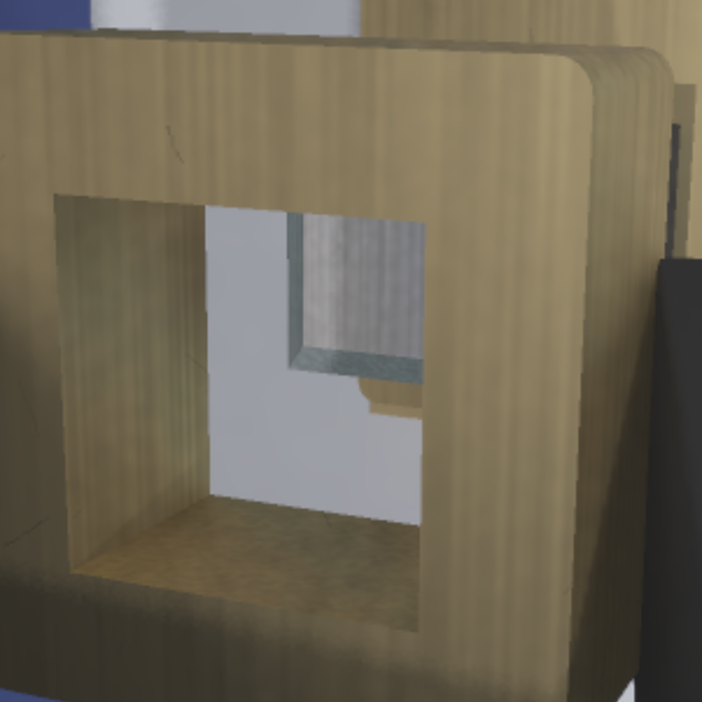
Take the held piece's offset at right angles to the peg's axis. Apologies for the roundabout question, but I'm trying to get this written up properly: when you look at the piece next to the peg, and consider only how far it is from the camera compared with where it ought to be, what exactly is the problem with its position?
It's too far from the camera
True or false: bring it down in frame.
False
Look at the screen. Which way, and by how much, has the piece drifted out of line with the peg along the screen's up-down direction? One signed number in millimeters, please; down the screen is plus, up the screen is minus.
+3.3 mm
